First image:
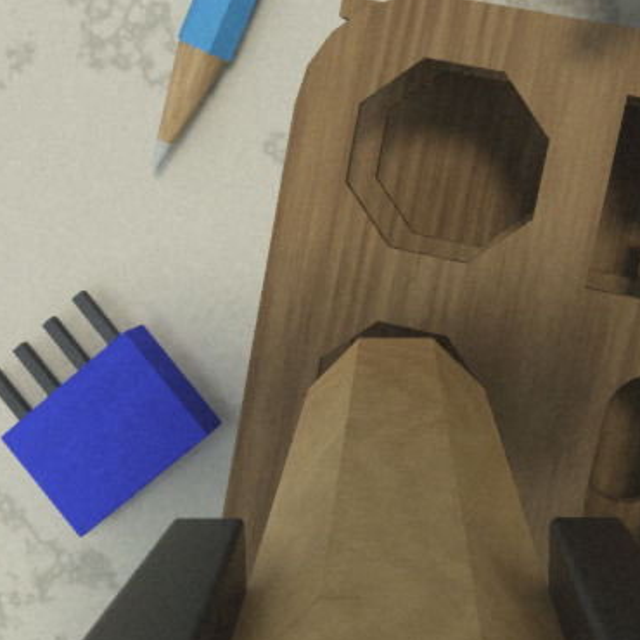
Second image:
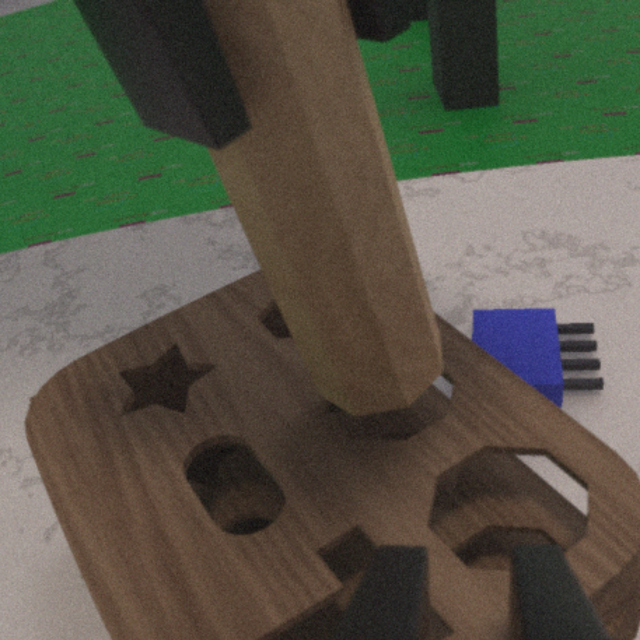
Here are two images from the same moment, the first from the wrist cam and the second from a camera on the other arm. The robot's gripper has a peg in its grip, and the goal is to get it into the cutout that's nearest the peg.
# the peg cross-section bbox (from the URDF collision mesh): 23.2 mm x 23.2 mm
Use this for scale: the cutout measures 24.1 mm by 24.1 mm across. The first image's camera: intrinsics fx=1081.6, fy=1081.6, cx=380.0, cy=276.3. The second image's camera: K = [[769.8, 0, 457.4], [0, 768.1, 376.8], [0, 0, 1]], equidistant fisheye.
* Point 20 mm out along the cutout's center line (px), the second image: (376, 313)
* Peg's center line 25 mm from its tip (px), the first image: (396, 486)
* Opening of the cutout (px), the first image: (396, 410)
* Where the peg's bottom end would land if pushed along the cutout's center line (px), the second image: (386, 398)
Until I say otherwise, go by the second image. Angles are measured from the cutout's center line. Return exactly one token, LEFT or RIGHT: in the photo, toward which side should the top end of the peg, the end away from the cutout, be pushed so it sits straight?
RIGHT
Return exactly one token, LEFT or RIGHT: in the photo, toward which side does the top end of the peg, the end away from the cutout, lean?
LEFT
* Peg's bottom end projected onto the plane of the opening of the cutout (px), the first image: (405, 407)
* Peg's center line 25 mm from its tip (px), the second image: (344, 267)
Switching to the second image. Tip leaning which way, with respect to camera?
Away from the camera.
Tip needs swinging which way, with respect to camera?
Toward the camera.
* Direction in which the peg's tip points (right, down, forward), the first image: [0.01, -0.15, 0.99]
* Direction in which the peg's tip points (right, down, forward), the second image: [0.18, 0.66, 0.73]
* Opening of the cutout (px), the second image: (389, 394)
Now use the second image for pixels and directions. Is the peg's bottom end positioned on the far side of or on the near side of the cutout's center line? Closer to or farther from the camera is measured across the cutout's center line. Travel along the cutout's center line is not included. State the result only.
Near side
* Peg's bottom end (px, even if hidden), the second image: (381, 368)
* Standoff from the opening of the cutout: 8 mm
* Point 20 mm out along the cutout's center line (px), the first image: (371, 449)
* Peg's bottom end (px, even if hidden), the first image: (396, 421)
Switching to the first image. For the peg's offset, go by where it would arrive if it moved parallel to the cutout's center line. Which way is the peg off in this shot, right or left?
It's off to the right.
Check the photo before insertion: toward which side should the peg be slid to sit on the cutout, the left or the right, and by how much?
The left, 1 mm
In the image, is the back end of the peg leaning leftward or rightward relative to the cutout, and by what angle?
Rightward, 9°
